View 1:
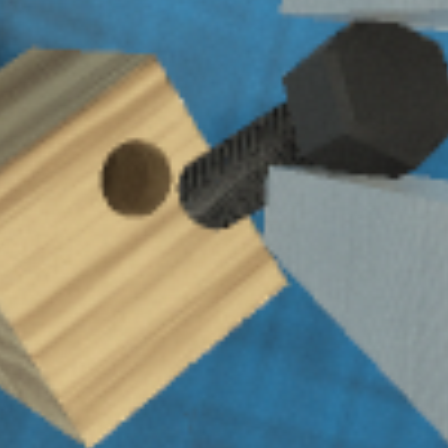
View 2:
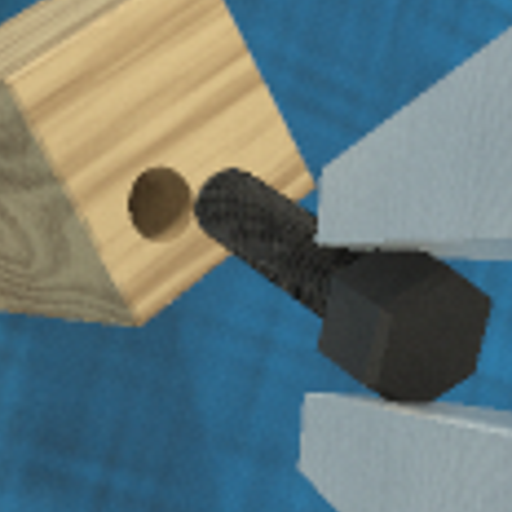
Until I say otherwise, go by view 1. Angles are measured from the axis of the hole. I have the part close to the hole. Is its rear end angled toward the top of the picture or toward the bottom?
Top

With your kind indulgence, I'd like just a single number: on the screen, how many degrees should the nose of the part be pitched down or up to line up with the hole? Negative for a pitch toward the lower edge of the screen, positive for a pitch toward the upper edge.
+21°

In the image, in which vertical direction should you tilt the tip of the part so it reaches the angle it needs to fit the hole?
Up

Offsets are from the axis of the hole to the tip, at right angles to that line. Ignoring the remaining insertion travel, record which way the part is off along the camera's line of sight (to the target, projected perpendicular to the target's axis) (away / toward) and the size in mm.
Away, 1.5 mm

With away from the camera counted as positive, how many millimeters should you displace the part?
-1.5 mm

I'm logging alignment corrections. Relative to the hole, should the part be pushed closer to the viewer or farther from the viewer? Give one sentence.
It should be pushed closer to the viewer.
